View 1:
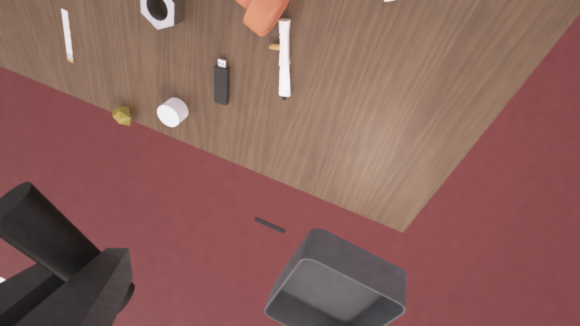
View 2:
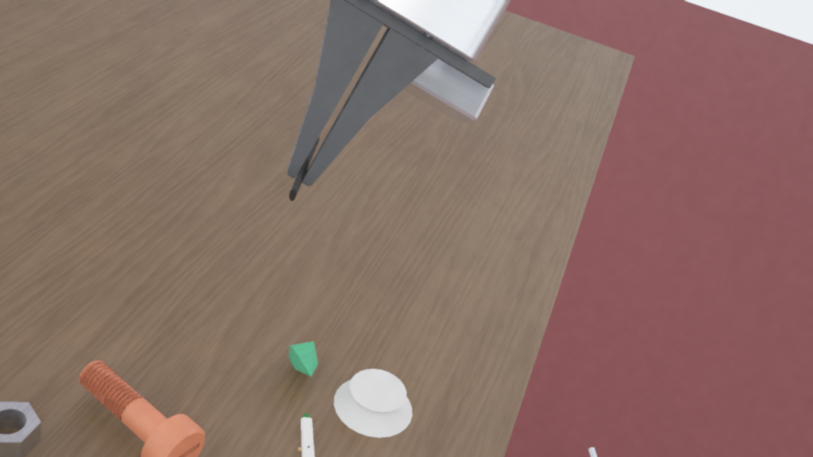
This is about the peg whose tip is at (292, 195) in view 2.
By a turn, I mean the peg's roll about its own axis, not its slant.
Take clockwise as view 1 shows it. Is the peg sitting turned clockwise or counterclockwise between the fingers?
Clockwise
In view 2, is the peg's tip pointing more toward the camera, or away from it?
Toward
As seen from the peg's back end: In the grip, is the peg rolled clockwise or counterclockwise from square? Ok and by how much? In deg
Clockwise, 18°
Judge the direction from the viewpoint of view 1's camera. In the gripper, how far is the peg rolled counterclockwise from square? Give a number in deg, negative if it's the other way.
-18
